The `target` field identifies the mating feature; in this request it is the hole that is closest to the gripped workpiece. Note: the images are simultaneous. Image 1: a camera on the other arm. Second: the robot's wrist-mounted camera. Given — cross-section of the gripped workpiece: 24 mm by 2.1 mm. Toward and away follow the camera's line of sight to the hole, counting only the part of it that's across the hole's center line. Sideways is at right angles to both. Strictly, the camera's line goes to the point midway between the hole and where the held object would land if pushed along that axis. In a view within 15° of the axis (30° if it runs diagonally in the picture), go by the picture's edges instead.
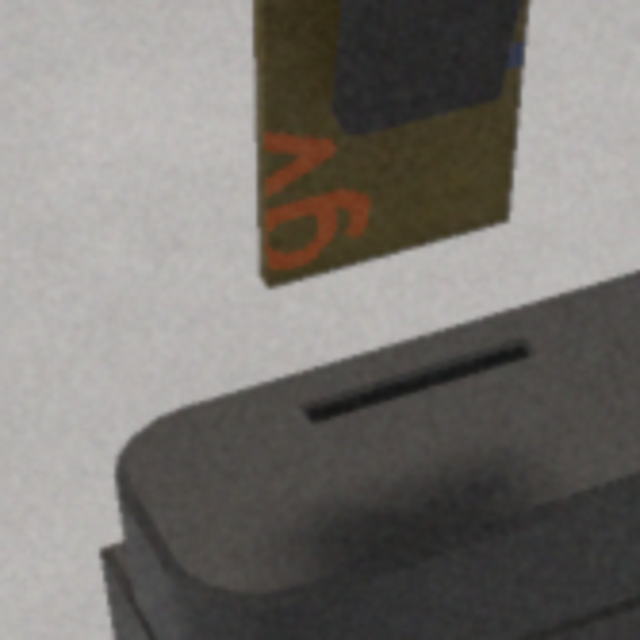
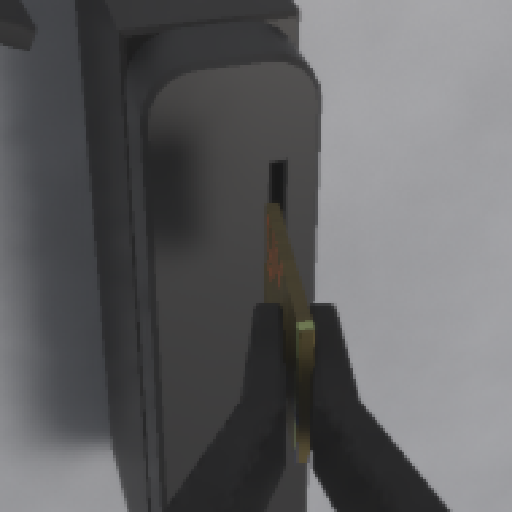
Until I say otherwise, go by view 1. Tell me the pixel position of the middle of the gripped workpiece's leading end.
(386, 250)

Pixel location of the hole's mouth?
(420, 379)

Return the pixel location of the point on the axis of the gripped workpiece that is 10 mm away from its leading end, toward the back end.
(389, 160)

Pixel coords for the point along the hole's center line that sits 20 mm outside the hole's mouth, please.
(415, 207)

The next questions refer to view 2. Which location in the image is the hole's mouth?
(277, 221)

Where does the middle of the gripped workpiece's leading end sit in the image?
(271, 265)

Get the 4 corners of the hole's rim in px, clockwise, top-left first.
(271, 163), (285, 161), (283, 275), (270, 277)

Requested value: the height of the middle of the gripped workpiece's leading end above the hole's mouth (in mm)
21.7 mm

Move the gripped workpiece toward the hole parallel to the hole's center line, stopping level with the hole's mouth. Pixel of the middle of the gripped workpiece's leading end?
(236, 196)

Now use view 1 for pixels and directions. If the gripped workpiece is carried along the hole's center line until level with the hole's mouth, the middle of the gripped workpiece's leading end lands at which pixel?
(393, 440)

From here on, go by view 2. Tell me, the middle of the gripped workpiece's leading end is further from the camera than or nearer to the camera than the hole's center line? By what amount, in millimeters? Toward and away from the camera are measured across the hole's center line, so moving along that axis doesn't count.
Nearer, 9.0 mm

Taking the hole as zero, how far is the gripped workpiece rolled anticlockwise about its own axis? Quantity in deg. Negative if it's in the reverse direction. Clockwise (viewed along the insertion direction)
0

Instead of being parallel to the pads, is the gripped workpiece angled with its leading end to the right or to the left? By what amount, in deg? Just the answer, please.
Left, 8 degrees

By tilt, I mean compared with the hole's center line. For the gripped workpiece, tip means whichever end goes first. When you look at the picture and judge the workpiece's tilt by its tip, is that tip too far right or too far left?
The tip is too far right.

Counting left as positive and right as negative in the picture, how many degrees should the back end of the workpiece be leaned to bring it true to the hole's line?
-7°

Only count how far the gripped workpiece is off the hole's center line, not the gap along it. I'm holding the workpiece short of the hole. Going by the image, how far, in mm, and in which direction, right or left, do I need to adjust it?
4.5 mm, right

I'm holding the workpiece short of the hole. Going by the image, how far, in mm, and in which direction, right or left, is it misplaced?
4.5 mm, left
